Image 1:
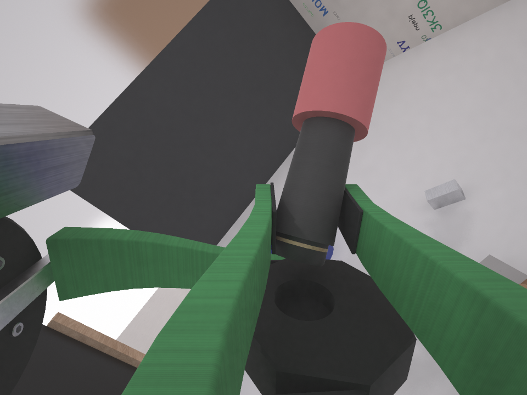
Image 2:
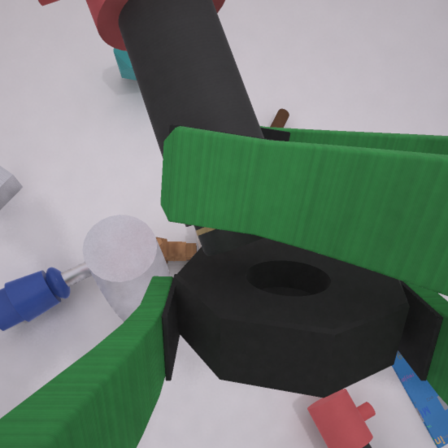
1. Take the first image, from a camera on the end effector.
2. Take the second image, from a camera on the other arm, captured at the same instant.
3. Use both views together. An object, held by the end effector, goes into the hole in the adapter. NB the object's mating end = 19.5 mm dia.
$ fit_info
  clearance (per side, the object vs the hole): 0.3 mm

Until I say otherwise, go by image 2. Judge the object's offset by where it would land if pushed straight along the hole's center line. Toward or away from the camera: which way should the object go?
Away from the camera

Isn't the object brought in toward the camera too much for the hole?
Yes

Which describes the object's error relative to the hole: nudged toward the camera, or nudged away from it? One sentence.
It's nudged toward the camera.

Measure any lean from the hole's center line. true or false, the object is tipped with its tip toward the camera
true

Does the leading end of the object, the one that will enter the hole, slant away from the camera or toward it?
toward

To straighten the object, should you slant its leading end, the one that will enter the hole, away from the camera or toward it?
away

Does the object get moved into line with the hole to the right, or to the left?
right

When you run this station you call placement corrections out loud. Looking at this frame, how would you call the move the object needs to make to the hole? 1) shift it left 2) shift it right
2

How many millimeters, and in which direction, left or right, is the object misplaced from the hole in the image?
10 mm, left

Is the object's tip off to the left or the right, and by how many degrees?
The right, 23°
